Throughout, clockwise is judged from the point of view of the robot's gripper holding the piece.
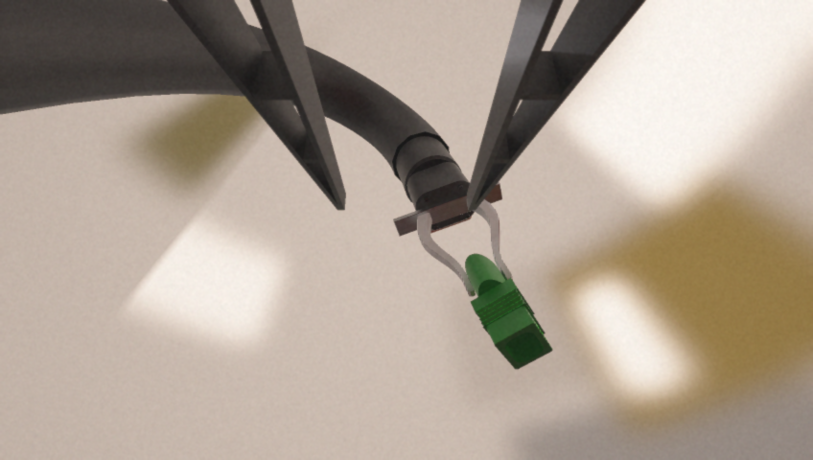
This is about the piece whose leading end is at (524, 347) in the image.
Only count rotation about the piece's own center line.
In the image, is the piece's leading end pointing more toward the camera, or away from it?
toward
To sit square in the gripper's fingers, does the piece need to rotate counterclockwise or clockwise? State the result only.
counterclockwise
